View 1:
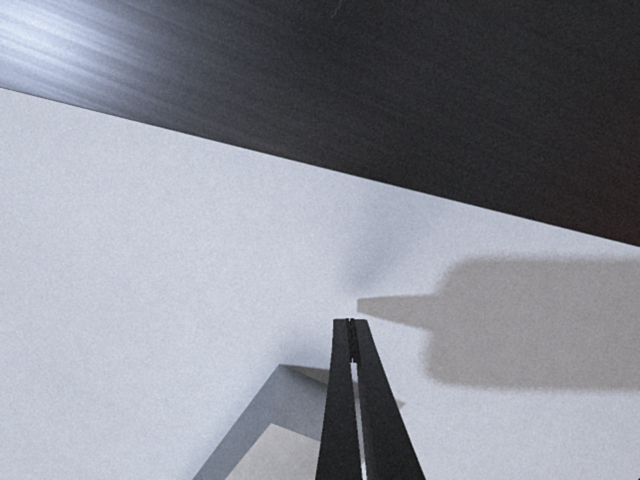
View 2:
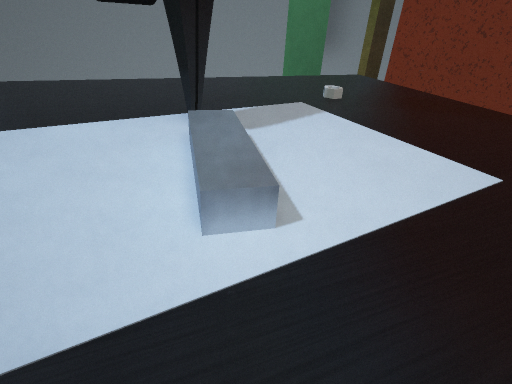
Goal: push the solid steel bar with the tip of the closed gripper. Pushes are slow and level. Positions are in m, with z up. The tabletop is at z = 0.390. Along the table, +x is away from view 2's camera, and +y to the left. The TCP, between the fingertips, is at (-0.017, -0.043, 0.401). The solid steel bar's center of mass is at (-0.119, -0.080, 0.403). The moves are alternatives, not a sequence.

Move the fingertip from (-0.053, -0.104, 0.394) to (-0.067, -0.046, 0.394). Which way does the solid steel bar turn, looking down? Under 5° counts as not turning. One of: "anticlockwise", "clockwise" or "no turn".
anticlockwise

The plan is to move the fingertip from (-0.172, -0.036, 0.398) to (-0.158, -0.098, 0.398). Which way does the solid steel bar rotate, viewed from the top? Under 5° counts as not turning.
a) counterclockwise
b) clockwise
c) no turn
a

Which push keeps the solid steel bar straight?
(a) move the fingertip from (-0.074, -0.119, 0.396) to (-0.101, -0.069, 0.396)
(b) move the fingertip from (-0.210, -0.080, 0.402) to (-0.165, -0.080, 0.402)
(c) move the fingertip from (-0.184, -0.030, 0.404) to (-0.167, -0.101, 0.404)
(b)

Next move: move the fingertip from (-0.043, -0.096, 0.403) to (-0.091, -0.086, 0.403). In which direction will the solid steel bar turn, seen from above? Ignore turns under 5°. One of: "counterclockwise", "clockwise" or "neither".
counterclockwise

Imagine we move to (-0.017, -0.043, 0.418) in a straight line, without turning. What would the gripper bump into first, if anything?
Nothing

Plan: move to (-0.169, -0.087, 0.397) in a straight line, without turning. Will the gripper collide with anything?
Yes

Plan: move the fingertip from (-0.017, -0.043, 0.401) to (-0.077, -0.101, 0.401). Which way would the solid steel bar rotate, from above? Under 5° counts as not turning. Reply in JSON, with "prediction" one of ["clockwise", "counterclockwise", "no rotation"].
{"prediction": "clockwise"}

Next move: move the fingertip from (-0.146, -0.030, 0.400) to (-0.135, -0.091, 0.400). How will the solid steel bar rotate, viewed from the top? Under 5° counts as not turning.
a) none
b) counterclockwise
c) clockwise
b

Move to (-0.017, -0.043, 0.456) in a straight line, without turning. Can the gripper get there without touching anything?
Yes.
